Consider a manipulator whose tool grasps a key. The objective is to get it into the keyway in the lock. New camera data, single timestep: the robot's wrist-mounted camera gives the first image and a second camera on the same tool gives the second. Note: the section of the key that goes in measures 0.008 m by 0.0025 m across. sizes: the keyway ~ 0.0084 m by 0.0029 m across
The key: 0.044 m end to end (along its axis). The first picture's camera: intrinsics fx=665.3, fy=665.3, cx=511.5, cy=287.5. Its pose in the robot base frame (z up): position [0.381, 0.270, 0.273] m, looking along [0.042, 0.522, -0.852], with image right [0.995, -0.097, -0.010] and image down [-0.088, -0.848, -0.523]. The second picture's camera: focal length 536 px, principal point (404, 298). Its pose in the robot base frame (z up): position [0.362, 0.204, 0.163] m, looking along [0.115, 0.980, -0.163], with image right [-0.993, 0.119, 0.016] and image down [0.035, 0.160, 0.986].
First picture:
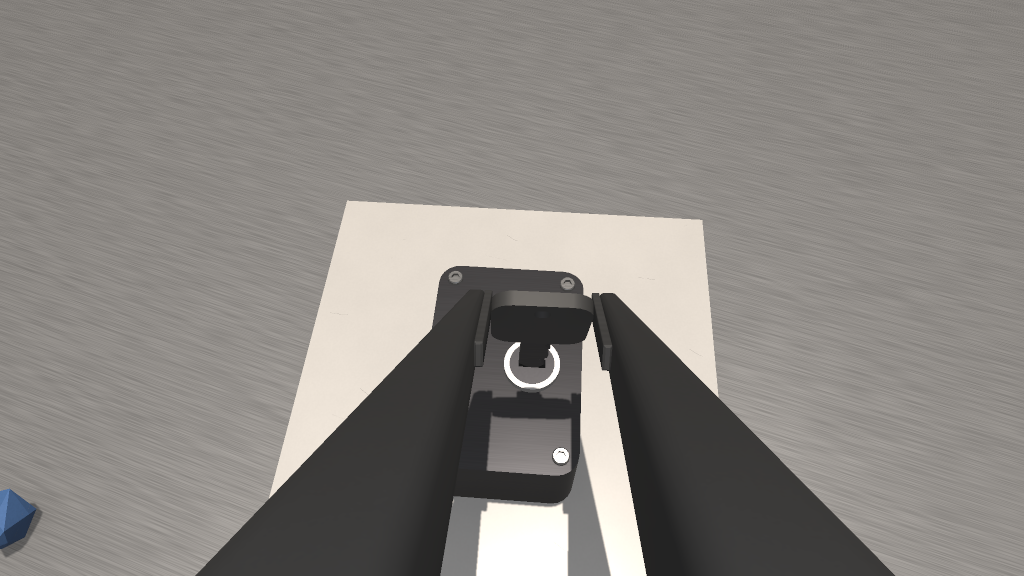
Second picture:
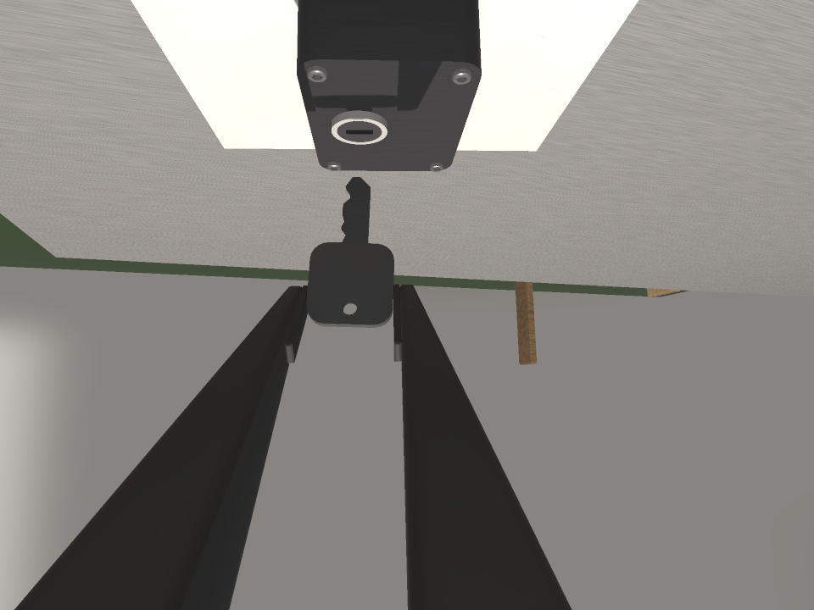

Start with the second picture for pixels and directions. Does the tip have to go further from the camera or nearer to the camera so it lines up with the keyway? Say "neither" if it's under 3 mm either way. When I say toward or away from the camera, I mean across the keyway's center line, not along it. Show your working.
The second picture: tip at (357, 179), keyway at (359, 132)
The first picture: tip at (532, 362), keyway at (532, 363)
Let g be the gap along the axis, d the offset away from the second picture's camera, and s the offset to the right in the second picture
s ≈ -0.7 mm
In the second picture it looks 13.1 mm out along the axis: 0.89 g + 0.45 d = 13.1
In the first picture it looks 0.1 mm out along the axis: 0.42 g + 0.9 d + 0.05 s = 0.1
Solving: g = 19.2 mm, d = -8.8 mm
So: Further
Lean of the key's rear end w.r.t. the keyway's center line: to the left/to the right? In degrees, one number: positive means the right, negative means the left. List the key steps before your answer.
Tip at (357, 179)
30 mm back along its center line: (351, 277)
If it were straight, that would be at (357, 280)
The difference has a component of 5.5 px to the left
At about 3.61 px/mm, that's 5.5 / 3.61 = 1.5 mm
Its rear end leans asin(1.5 / 30) = 3° that way, so its tip points to the right
So: -3
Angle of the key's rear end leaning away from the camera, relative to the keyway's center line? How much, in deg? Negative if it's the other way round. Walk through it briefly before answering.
If it were straight, the key would be seen about 68° from end-on
It's seen about 62° from end-on
Its rear end leans 68 - 62 = 6° nearer to the camera, so its tip points further from the camera
So: -6
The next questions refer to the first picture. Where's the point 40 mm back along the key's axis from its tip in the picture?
(542, 305)
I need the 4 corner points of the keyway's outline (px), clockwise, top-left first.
(518, 358), (545, 359), (545, 368), (518, 366)
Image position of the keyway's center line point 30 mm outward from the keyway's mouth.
(533, 316)
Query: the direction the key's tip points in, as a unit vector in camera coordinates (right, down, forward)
[-0.03, 0.42, 0.91]
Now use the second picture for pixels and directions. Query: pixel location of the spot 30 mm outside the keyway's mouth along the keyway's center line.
(359, 224)
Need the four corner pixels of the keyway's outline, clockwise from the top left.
(345, 129), (372, 129), (372, 134), (346, 134)
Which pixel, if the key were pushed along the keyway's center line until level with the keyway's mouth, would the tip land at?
(357, 117)
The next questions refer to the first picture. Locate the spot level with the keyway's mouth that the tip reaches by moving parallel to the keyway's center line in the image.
(531, 389)
